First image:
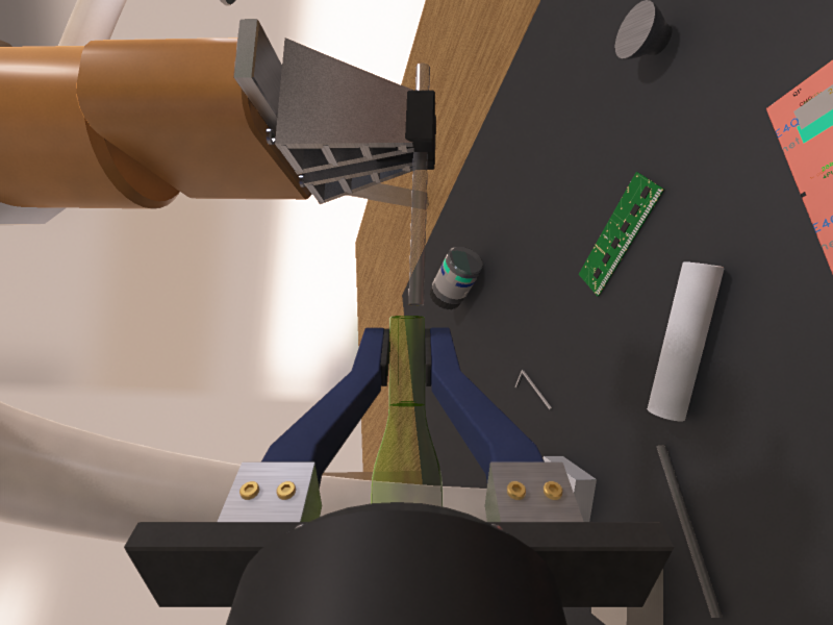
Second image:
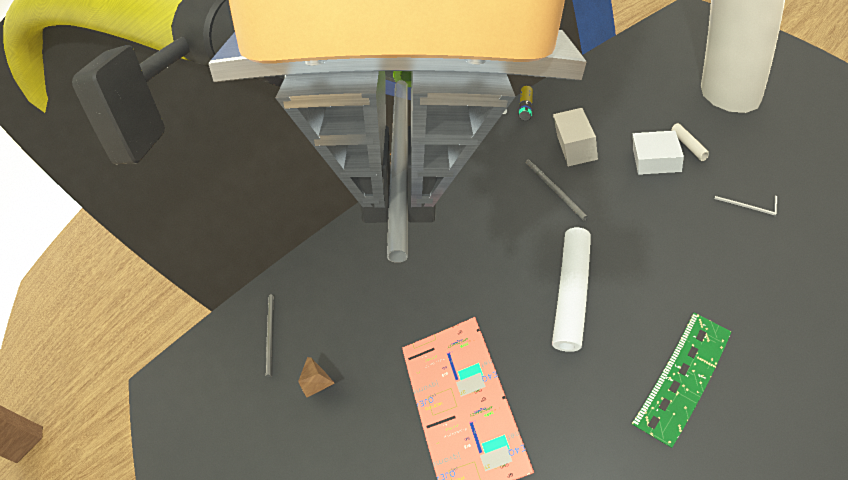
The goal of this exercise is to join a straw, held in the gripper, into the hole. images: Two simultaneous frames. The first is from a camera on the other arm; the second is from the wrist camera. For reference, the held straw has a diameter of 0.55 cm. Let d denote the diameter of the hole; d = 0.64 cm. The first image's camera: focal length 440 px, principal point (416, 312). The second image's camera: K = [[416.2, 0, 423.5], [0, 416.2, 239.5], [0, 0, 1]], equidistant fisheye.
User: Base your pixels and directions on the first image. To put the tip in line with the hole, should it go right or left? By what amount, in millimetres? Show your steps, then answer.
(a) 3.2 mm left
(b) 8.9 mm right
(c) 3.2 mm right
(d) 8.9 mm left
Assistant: Tip at (416, 304), hole at (407, 317)
Gap along the axis ≈ 4.1 mm
Pushed straight in, it lands at (416, 316)
Its miss has a component of 8.9 px right
Scale that way ≈ 2.81 px/mm
Offset = 8.9 / 2.81 = 3.2 mm
Answer: a
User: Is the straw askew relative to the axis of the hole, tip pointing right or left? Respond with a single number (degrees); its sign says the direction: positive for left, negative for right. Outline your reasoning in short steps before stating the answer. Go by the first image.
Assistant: Tip at (416, 304)
50 mm back along its center line: (420, 171)
If it were straight, that would be at (416, 169)
The difference has a component of 4.0 px right
At about 2.71 px/mm, that's 4.0 / 2.71 = 1.5 mm
Its back end leans asin(1.5 / 50) = 2° that way, so its tip points left
Answer: 2
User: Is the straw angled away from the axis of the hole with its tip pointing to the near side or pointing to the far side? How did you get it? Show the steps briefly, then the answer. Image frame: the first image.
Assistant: Tip at (416, 304)
50 mm back along its center line: (420, 171)
If it were straight, that would be at (416, 169)
The difference has a component of 2.2 px to the far side
At about 1.17 px/mm, that's 2.2 / 1.17 = 1.9 mm
Its back end leans asin(1.9 / 50) = 2° that way, so its tip points to the near side
Answer: Near side
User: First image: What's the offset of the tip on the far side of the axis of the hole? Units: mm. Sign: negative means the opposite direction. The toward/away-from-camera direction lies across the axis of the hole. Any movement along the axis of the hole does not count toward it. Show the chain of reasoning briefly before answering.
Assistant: The first image: tip at (416, 304), hole at (407, 317)
The second image: tip at (401, 86), hole at (407, 75)
Let g be the gap along the axis, d the offset away from the first image's camera, and s the offset to the right in the first image
s ≈ 3.2 mm
In the first image it looks 4.4 mm out along the axis: 1.0 g - 0.1 d = 4.4
In the second image it looks -2.2 mm across the axis (right is positive): 0.99 d + 0.16 s = -2.2
Solving: g = 4.1 mm, d = -2.7 mm
Answer: -2.7
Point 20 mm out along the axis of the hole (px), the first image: (407, 262)
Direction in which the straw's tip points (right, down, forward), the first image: [-0.03, 0.99, -0.15]
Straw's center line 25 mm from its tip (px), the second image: (400, 116)
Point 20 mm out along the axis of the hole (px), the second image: (405, 96)
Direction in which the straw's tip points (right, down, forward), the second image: [-0.03, -0.76, 0.65]
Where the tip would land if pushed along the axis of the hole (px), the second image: (401, 81)
